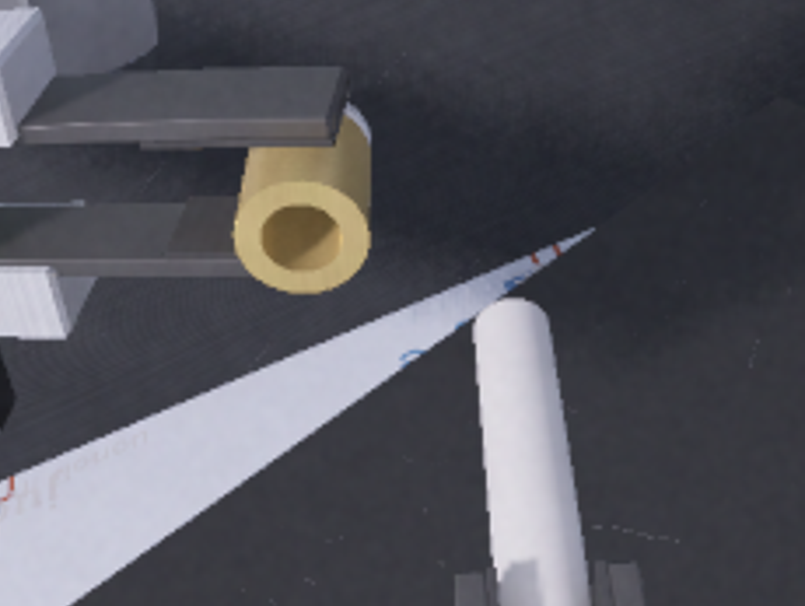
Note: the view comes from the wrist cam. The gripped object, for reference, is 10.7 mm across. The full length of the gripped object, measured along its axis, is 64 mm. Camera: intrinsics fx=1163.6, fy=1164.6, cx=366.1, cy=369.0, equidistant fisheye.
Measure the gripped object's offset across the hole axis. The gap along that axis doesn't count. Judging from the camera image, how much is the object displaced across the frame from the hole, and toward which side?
29.1 mm toward the right
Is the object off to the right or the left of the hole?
It's off to the right.
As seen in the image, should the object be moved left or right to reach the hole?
Left
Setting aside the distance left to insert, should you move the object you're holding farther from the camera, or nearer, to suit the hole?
Nearer
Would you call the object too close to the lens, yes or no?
No
